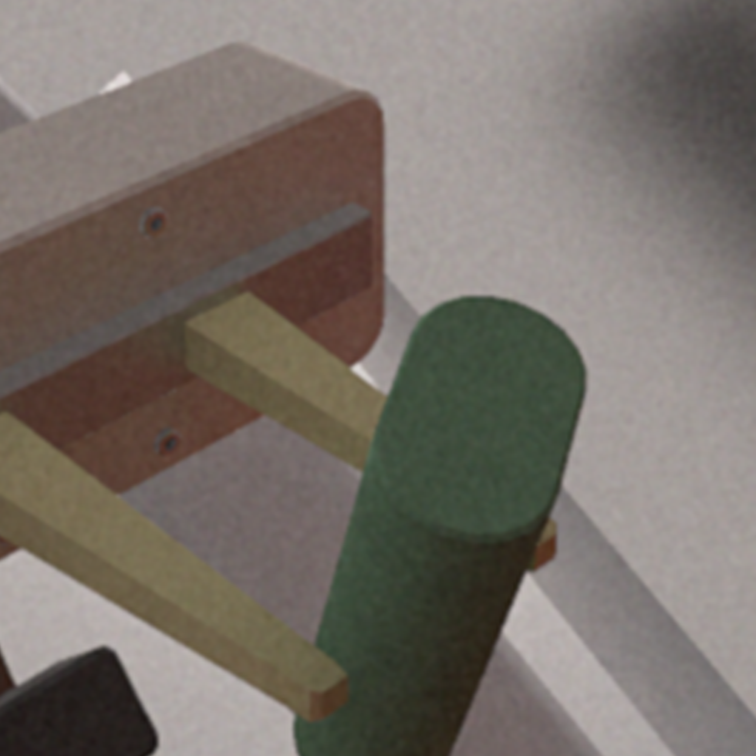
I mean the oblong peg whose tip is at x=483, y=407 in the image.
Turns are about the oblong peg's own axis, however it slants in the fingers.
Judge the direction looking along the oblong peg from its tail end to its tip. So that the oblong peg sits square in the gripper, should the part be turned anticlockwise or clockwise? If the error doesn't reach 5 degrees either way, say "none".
anticlockwise

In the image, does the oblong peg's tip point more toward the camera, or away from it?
toward

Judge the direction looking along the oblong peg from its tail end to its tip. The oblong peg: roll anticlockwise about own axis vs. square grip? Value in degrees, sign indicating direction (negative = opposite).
-31

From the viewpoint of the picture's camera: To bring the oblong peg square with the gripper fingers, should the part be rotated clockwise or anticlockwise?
clockwise

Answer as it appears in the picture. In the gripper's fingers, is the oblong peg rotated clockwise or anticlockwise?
anticlockwise
